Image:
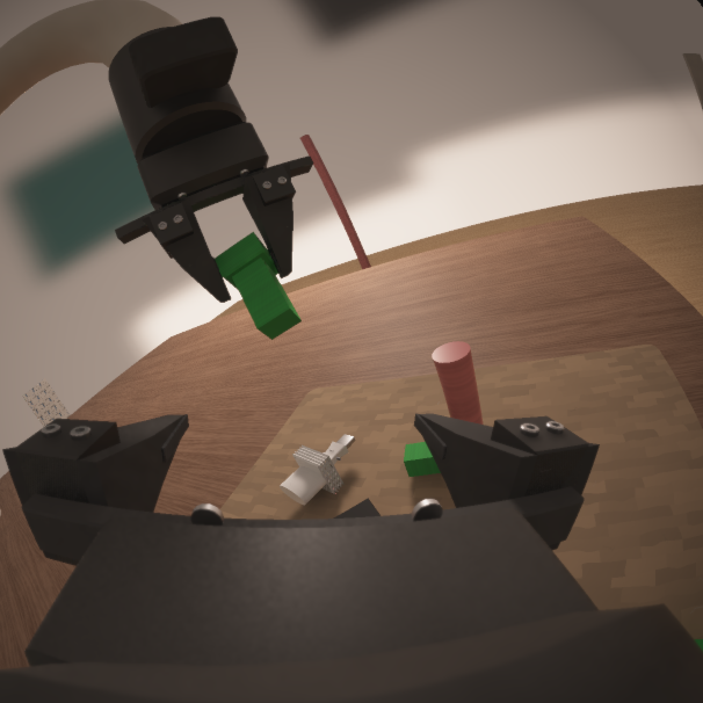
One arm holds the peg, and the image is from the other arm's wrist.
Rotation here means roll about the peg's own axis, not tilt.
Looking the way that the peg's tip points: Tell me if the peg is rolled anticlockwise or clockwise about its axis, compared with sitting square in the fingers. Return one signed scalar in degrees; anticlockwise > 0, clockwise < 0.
-19

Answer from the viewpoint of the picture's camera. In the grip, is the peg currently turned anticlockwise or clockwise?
anticlockwise
